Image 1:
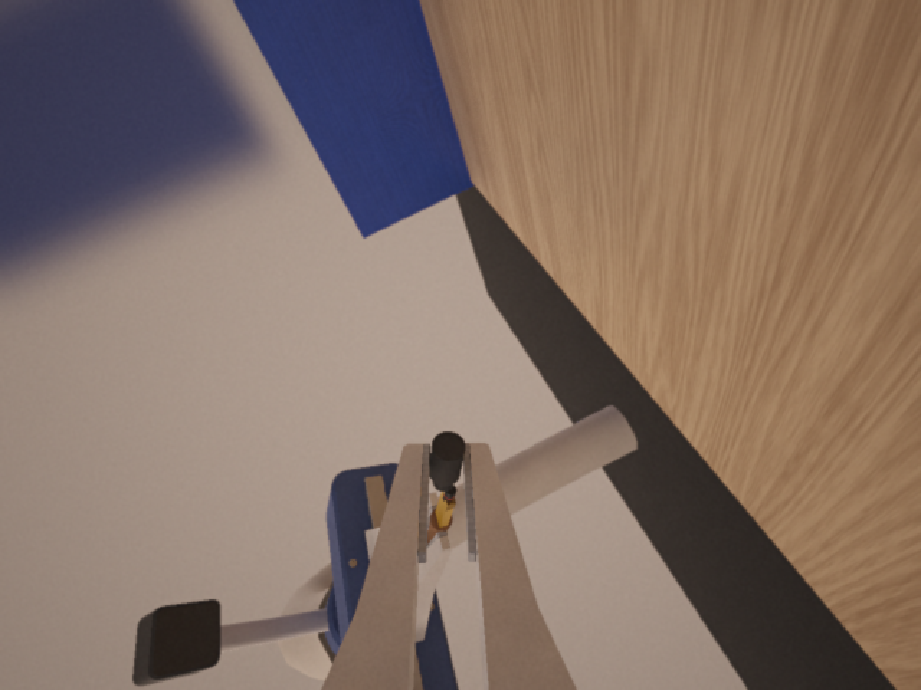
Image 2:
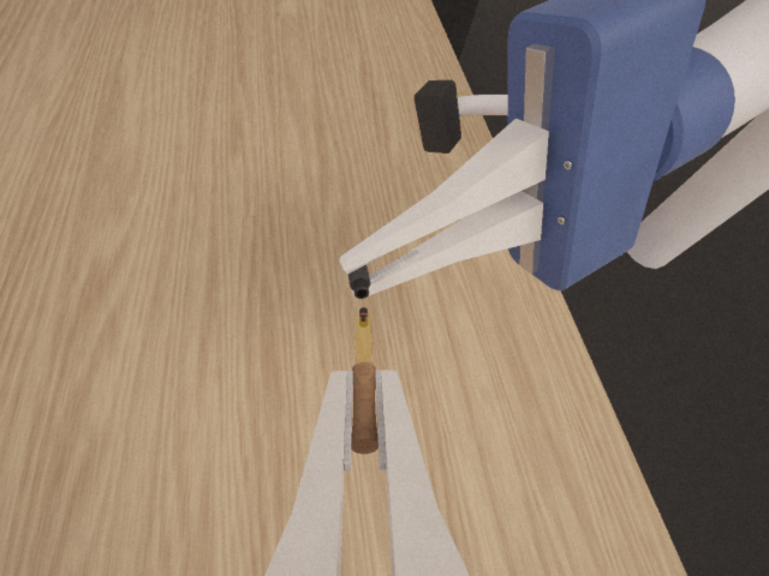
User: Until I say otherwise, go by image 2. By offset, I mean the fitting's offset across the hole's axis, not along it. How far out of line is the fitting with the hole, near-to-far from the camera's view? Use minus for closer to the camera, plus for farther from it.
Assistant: +3.5 mm
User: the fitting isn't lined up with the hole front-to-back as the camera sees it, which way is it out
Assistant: back, away from the camera
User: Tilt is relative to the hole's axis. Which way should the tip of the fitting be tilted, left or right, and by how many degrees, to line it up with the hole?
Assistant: Left, 6 degrees
